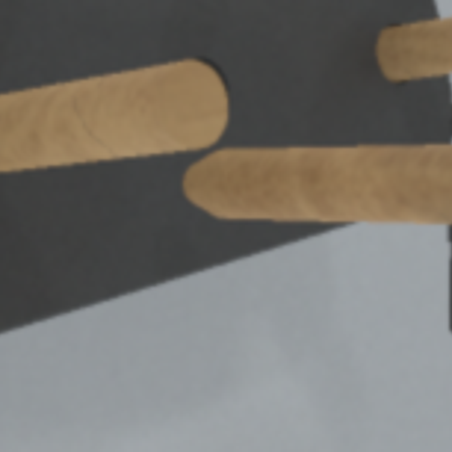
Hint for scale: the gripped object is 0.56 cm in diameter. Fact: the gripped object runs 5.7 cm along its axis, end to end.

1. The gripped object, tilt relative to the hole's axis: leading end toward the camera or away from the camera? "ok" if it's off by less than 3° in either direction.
ok
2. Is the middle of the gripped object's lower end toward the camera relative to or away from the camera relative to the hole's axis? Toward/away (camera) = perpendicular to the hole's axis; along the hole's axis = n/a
toward
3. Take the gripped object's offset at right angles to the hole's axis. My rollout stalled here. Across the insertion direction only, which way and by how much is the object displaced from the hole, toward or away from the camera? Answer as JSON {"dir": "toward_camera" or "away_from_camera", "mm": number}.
{"dir": "toward_camera", "mm": 8}
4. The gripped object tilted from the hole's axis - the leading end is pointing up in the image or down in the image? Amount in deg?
up, 3°
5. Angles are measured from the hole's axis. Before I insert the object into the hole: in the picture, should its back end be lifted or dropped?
Lifted
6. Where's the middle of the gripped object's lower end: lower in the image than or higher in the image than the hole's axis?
lower
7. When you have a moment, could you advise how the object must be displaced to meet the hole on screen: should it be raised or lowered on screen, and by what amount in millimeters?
Raised, 8 mm
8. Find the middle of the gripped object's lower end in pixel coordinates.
(199, 183)
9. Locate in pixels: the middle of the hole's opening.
(203, 91)
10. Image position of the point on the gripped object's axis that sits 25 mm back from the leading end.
(417, 184)
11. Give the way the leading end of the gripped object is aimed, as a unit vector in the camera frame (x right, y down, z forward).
[-0.70, 0.00, 0.72]
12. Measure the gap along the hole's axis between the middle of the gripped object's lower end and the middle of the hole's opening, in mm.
8 mm
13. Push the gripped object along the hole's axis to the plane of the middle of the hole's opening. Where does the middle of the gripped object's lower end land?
(142, 188)
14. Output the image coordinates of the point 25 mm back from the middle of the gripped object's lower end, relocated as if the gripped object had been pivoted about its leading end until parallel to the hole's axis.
(422, 163)
